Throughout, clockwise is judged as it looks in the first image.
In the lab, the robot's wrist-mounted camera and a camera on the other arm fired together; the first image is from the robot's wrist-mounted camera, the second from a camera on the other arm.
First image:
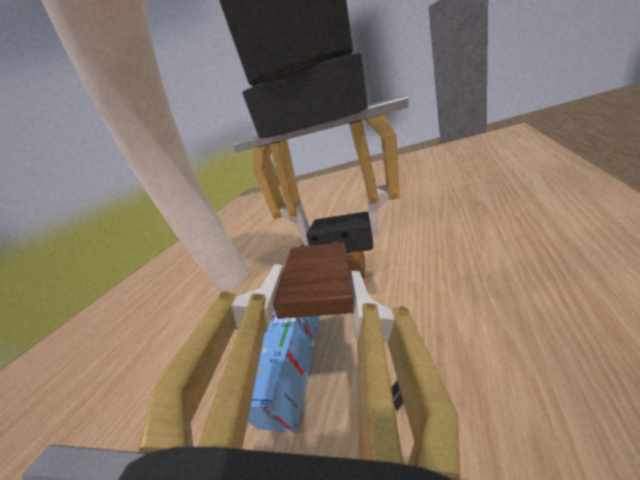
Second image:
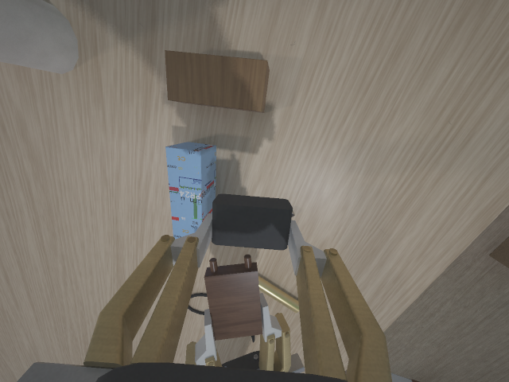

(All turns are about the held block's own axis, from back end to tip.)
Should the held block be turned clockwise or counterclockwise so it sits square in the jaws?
clockwise

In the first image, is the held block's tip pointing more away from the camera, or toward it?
away

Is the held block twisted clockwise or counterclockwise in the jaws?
counterclockwise
